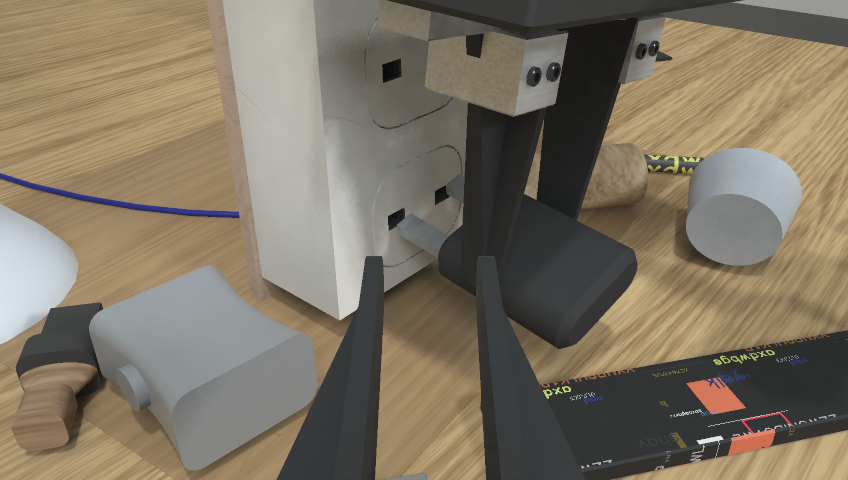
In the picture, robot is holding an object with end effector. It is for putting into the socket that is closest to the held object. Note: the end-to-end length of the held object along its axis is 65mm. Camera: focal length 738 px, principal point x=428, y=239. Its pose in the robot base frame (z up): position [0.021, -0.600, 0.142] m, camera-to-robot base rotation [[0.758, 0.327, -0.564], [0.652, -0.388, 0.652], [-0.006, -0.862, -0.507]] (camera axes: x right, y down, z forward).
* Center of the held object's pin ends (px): x=428, y=202
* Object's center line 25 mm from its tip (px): x=489, y=237
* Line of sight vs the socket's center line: 54.1°
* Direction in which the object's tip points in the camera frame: [-0.72, -0.43, 0.54]
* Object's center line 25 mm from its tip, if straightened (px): x=492, y=228
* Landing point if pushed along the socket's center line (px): x=419, y=199
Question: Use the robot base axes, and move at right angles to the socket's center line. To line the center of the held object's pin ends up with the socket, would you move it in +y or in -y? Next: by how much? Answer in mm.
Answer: 0 mm
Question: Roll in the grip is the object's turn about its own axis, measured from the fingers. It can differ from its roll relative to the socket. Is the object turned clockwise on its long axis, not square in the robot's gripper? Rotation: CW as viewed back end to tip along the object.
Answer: No
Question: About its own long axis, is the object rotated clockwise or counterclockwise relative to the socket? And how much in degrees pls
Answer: Counterclockwise, 16.1°
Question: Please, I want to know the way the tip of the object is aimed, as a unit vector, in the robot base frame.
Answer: [-0.99, 0.05, 0.10]
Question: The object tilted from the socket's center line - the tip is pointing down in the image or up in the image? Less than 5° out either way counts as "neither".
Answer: Up
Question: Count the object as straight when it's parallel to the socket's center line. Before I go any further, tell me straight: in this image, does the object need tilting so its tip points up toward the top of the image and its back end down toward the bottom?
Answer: No
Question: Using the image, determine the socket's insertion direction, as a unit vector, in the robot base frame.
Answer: [-1.00, 0.00, 0.00]
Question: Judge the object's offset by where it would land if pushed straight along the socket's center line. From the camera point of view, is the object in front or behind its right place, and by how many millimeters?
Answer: In front, 1 mm
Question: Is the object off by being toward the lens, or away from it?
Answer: Toward the lens, 1 mm.
